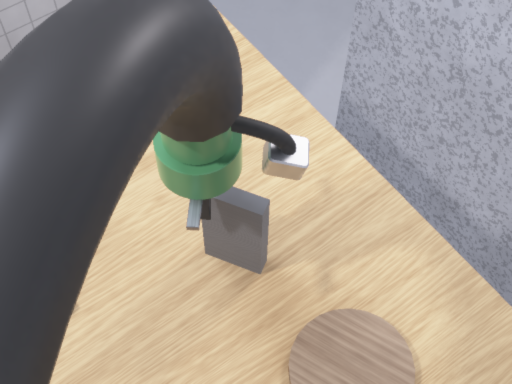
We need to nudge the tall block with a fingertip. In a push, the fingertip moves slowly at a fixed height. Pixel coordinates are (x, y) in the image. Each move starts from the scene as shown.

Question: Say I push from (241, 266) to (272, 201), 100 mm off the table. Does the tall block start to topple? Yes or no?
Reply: Yes

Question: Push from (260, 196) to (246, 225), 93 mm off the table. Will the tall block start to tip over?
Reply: Yes.
